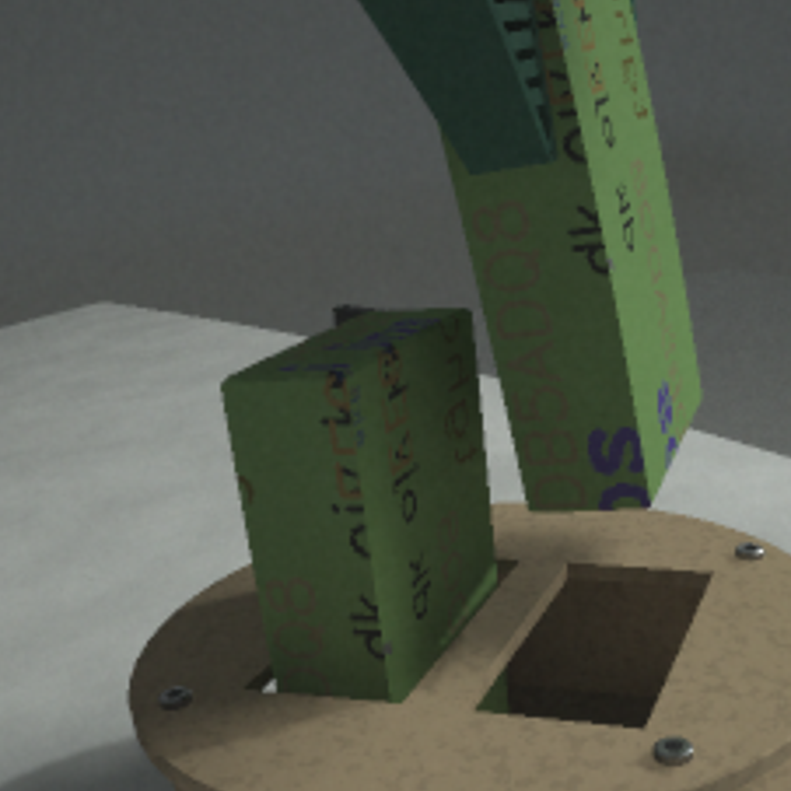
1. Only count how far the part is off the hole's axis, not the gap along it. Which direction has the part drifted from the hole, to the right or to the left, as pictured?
It has drifted to the right.
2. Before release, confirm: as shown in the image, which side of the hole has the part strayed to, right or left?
Right
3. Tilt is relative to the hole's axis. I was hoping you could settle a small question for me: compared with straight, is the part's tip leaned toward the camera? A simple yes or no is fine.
No
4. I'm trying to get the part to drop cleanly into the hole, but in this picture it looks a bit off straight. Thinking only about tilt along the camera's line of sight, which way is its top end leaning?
Toward the camera
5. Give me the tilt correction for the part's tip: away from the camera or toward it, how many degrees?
Toward the camera, 4°
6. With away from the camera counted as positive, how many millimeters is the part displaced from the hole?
28 mm
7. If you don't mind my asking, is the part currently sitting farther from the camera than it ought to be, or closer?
farther
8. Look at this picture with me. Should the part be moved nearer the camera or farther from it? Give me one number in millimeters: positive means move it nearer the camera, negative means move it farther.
+28 mm
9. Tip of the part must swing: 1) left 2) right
1
